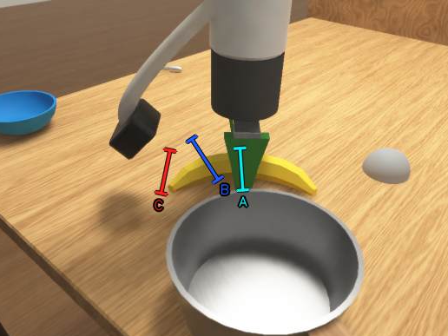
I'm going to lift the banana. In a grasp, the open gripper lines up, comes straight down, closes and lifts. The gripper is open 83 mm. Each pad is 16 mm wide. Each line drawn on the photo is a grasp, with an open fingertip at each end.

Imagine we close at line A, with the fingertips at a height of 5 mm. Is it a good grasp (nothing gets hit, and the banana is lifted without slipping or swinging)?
Yes.
